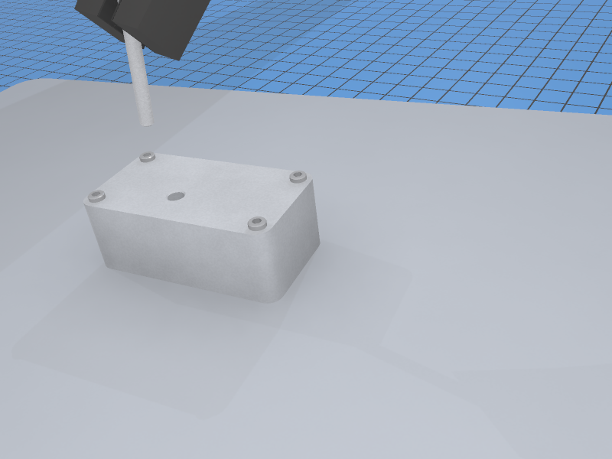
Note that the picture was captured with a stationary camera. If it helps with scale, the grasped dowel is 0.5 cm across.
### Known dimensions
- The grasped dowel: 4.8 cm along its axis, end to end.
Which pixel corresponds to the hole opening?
(175, 195)
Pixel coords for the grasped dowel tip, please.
(147, 123)
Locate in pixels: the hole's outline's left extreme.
(167, 197)
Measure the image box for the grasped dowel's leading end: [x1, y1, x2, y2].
[141, 120, 152, 126]
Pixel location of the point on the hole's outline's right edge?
(184, 193)
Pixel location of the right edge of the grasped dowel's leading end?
(152, 123)
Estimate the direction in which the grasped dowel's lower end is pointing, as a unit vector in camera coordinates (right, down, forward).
[-0.01, 0.75, 0.66]
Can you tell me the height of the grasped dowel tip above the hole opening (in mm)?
31.0
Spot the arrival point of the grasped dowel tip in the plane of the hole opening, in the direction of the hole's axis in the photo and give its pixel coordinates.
(167, 198)
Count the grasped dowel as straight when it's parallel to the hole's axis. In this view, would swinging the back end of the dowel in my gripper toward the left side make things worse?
No
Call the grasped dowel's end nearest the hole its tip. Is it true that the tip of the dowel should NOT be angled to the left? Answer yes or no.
yes
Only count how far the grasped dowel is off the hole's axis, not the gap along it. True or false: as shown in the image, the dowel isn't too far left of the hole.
False
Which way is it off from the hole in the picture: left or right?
Left
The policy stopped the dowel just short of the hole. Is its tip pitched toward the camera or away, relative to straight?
Its tip is pitched away from the camera.
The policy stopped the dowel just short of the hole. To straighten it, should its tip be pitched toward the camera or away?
Its tip should be pitched toward the camera.
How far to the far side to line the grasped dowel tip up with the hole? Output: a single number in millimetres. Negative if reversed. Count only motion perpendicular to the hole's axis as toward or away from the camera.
0.8
